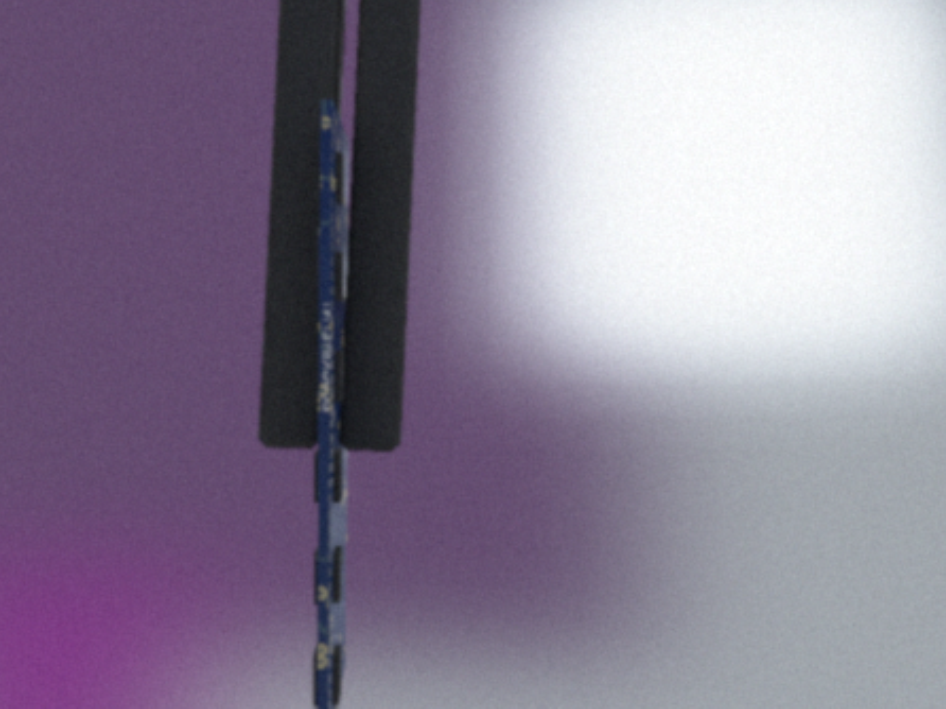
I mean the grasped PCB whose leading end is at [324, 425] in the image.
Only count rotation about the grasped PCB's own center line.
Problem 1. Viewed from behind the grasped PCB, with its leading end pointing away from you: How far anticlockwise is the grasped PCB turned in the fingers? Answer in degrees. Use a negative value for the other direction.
-2.3
